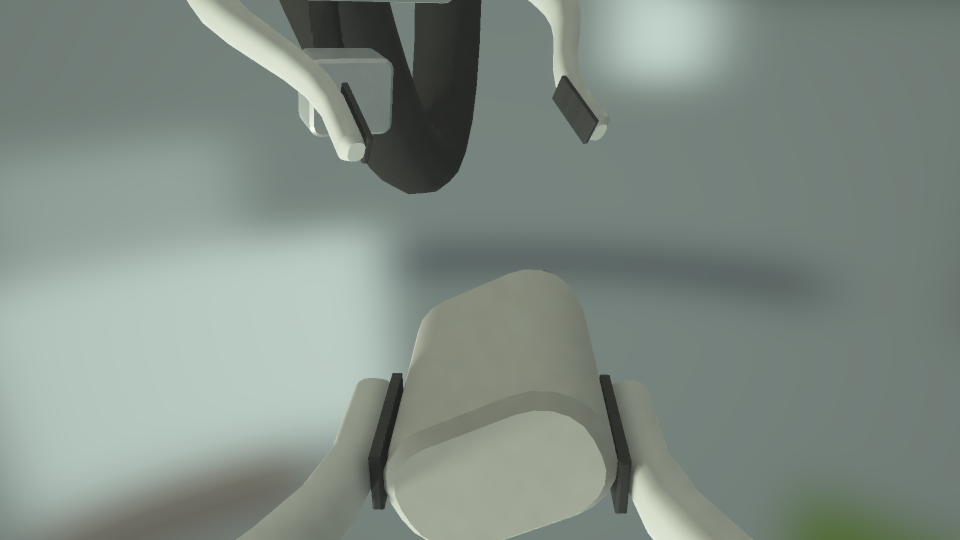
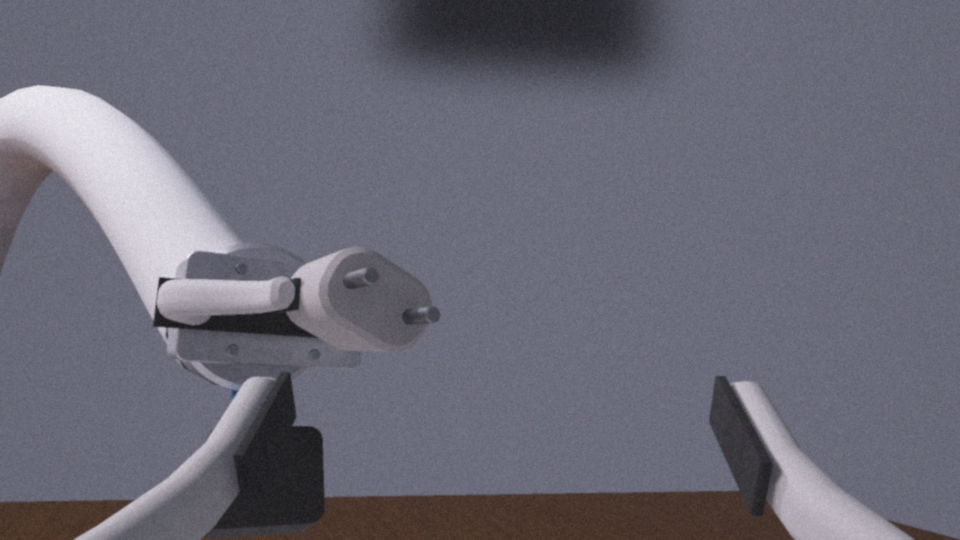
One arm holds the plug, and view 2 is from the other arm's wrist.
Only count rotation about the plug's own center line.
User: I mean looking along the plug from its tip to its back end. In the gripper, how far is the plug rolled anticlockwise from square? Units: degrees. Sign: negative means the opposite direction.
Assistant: -25
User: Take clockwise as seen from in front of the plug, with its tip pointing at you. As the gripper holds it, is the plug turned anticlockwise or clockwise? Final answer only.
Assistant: clockwise
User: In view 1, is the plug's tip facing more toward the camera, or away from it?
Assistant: away
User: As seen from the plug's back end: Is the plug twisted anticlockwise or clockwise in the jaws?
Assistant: anticlockwise
